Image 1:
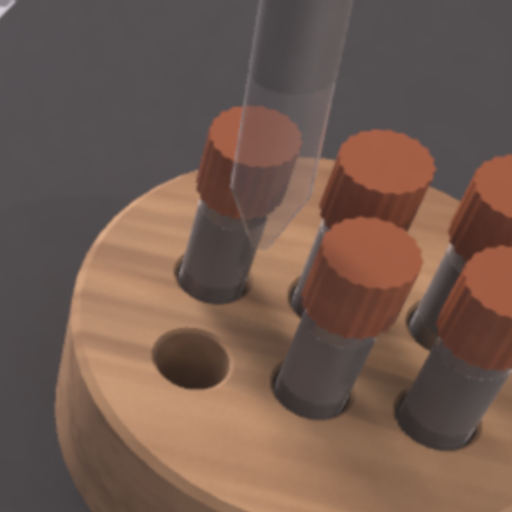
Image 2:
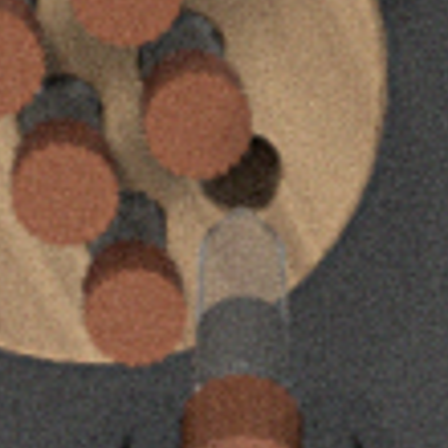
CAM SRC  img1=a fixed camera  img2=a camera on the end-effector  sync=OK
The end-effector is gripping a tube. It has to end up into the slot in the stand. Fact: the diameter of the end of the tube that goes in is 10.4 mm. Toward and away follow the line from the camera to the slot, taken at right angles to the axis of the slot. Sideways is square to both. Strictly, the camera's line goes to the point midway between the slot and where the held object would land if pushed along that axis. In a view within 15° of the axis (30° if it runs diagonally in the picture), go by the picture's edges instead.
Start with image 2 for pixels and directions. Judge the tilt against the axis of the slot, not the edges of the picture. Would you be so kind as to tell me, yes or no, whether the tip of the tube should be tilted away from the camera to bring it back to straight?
Yes
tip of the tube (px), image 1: (260, 244)
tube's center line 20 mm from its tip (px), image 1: (284, 118)
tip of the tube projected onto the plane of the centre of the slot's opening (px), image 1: (221, 361)
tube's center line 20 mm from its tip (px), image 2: (241, 303)
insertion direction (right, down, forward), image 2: [-0.10, -0.48, 0.87]
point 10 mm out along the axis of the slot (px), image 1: (205, 317)
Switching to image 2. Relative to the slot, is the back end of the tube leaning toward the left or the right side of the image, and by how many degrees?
Toward the left side, 7.8 degrees
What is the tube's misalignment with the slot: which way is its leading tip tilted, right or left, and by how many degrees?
Right, 7.8 degrees
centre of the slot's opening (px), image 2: (242, 171)
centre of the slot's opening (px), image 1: (192, 358)
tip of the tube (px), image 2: (242, 216)
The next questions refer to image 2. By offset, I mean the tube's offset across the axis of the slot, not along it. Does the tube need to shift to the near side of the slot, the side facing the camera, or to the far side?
far
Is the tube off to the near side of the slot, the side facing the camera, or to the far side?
near
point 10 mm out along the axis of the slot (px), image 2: (249, 196)
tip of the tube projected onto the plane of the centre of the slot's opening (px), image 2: (223, 148)
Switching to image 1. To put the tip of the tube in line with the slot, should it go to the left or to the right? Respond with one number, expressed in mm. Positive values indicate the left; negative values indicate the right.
4
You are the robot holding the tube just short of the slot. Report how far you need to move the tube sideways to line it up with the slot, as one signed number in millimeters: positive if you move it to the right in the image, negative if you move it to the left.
-4 mm
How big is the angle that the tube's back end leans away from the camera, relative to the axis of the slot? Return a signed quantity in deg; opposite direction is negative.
8.8
